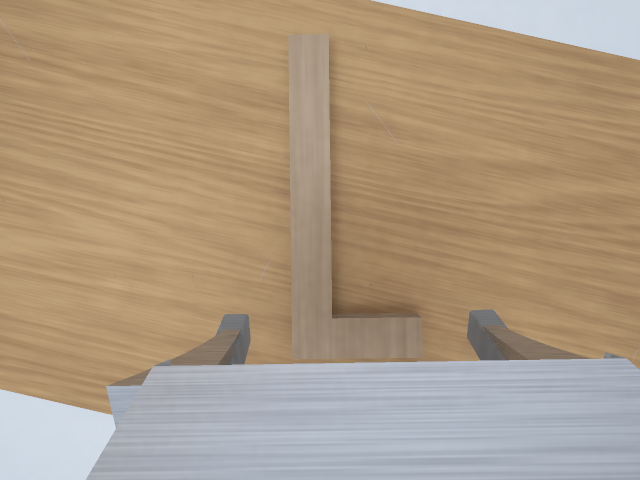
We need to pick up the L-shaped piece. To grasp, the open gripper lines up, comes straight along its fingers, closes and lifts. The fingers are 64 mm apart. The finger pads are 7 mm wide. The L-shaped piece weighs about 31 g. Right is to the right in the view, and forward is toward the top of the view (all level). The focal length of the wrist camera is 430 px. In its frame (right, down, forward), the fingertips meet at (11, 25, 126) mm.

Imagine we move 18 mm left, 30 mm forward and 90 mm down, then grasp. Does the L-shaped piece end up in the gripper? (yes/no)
yes

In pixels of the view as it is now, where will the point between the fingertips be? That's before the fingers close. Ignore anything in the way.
(307, 230)

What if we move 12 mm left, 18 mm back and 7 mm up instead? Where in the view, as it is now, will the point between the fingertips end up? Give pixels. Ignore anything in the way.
(316, 395)

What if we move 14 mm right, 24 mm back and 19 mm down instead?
(394, 386)

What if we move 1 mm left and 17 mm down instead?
(350, 315)
